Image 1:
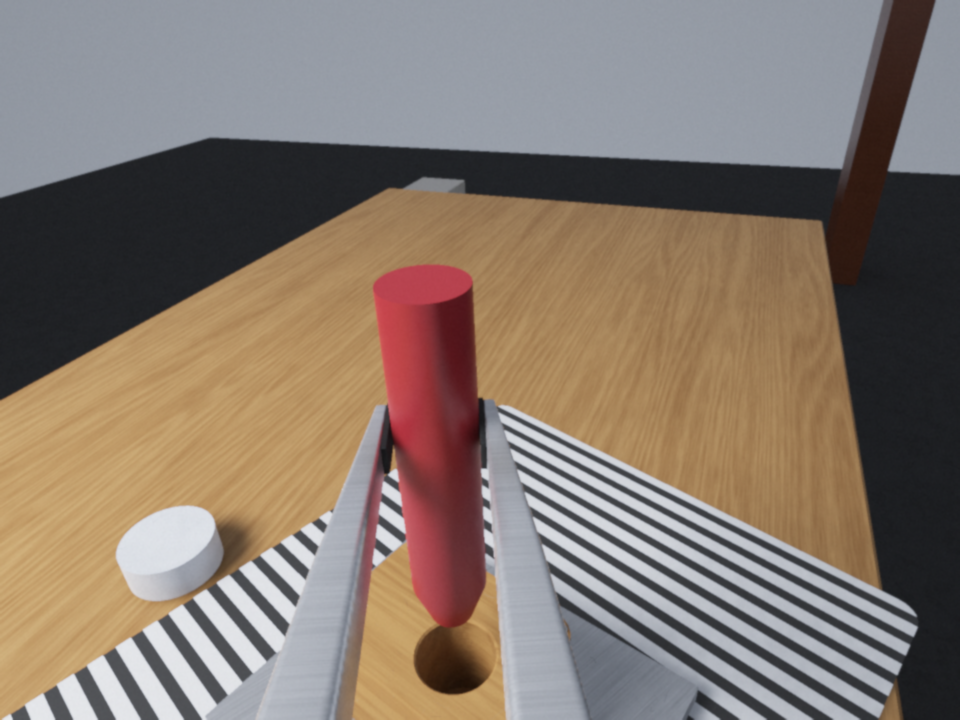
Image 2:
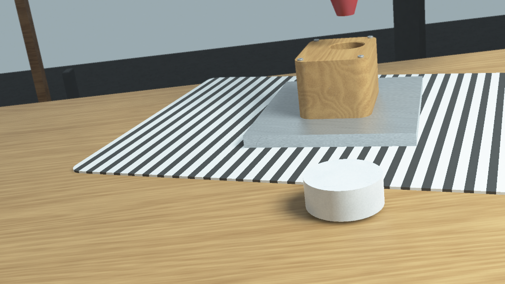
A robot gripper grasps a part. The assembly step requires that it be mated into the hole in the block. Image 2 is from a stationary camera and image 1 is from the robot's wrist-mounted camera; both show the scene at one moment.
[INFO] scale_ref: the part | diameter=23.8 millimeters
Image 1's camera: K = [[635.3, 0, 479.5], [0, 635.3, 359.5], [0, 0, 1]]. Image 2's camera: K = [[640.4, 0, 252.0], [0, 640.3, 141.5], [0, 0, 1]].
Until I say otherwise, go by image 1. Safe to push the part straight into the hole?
Yes. It's lined up and straight, so push it straight in.
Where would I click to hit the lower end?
(452, 608)
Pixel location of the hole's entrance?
(455, 654)
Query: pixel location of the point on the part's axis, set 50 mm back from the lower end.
(441, 494)
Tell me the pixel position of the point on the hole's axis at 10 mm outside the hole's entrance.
(454, 636)
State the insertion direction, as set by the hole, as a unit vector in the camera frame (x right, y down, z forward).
[0.04, 0.86, 0.51]
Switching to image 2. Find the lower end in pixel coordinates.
(345, 14)
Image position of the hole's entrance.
(346, 45)
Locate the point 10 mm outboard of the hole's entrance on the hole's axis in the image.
(345, 33)
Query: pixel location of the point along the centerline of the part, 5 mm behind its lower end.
(345, 8)
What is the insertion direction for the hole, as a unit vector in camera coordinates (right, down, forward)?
[0.12, 0.93, 0.34]
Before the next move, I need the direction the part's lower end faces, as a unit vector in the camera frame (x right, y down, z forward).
[0.12, 0.93, 0.34]
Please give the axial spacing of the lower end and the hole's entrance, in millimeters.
25.5 mm
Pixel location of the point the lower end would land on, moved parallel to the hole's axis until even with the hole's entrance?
(347, 45)
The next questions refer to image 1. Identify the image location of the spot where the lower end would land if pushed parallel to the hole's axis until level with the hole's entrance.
(456, 656)
